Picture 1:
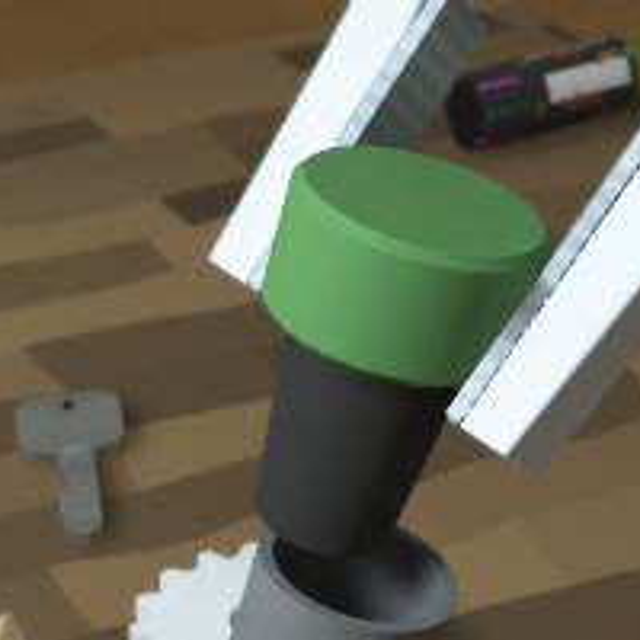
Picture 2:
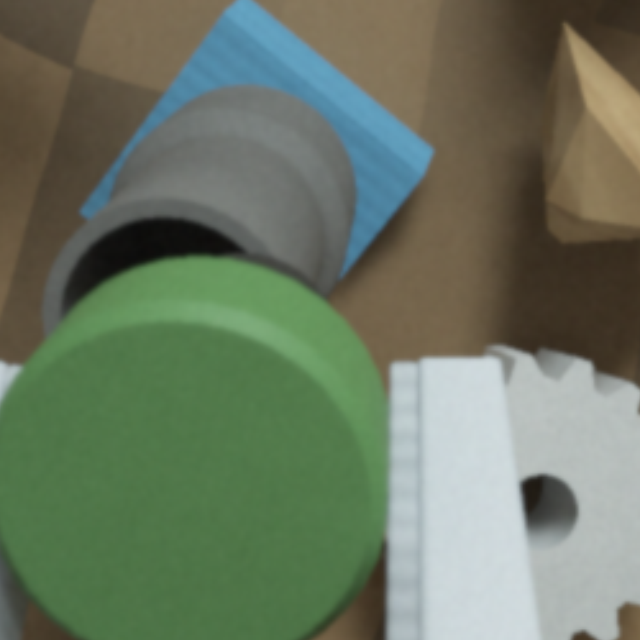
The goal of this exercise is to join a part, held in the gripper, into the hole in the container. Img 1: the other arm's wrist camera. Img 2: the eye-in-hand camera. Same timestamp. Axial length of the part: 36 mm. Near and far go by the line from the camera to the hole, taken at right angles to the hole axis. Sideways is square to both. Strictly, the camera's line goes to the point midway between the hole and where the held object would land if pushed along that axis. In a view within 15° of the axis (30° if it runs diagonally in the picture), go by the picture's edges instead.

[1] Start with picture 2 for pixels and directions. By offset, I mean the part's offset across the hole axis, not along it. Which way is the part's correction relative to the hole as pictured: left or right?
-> Left
